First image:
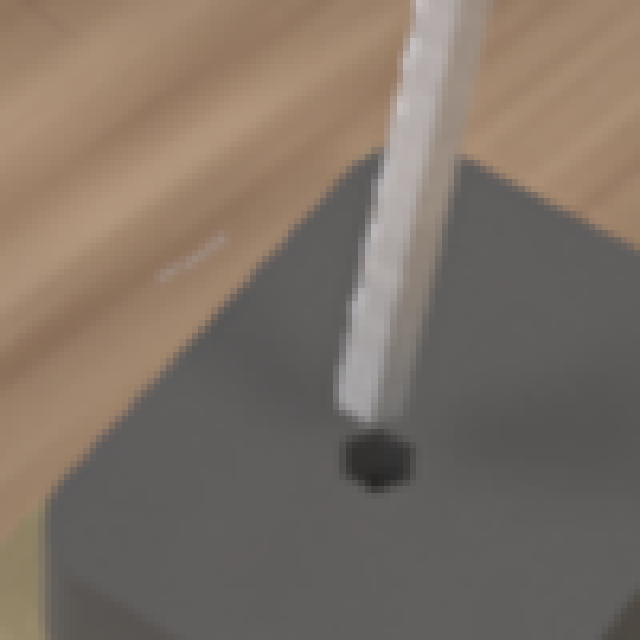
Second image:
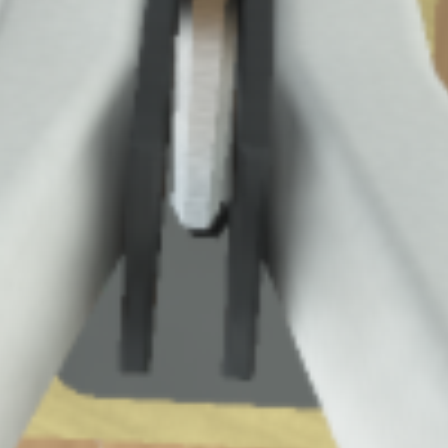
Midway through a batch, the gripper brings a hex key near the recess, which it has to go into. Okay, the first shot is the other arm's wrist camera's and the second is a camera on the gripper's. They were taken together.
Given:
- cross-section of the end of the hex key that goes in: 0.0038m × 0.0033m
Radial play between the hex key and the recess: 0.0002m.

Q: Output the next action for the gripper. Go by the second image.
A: Swing the hex key's upper end 11° toward the bottom of the picture, pivoting on its bottom. Move the hex key 1 mm right. Then push it straight in.
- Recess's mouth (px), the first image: (378, 460)
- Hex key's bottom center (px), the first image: (370, 401)
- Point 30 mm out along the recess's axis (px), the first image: (419, 65)
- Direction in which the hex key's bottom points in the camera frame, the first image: [-0.17, 0.80, 0.57]
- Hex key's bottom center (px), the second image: (196, 208)
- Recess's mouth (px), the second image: (207, 215)
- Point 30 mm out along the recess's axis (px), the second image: (215, 193)
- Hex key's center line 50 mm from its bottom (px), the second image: (208, 15)
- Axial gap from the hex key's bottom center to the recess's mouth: 4 mm
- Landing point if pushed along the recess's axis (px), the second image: (195, 210)
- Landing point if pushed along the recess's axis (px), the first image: (365, 448)

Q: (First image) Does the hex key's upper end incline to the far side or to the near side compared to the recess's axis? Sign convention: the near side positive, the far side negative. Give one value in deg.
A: -10

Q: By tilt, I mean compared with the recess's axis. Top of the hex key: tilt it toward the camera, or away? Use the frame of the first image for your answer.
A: Toward
